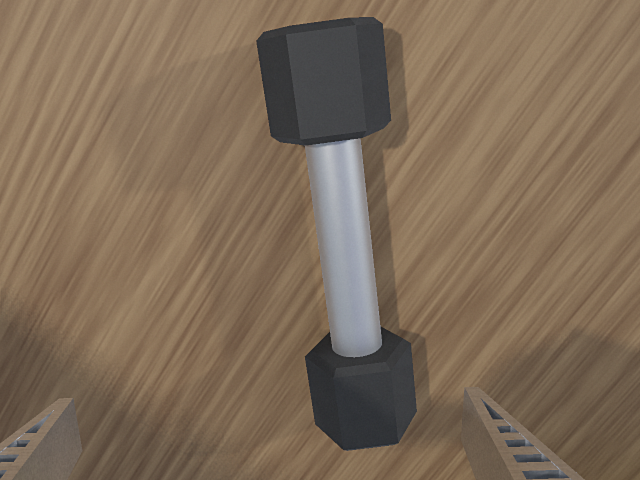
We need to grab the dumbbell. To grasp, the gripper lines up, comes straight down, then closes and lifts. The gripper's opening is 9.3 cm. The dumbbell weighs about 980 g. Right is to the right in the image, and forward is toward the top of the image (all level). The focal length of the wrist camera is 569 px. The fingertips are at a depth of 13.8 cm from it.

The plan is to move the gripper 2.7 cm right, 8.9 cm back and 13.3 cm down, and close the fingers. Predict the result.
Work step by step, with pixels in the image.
Open fingertips: [251, 412] and [432, 407]
Their height above the table: 1.5 cm
Way in: clear.
The fingers overlap it by 3.0 cm from their tips.
Width at the pads: 5.1 cm
Once gripped, the pads press on it head-on.
Weight: about 980 g
Center of mass: [345, 246], 9.2 cm horizontally from the middle of where it's gripped
That's more twist than the pads can resist.
Answer: It swings in the fingers, since they grip too far from its center of mass.

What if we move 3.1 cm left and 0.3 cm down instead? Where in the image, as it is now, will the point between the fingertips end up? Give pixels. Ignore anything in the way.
[144, 413]

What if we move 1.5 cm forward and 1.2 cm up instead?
[266, 391]

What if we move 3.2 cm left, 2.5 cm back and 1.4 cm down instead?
[161, 468]

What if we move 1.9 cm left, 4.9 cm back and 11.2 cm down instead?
[246, 364]
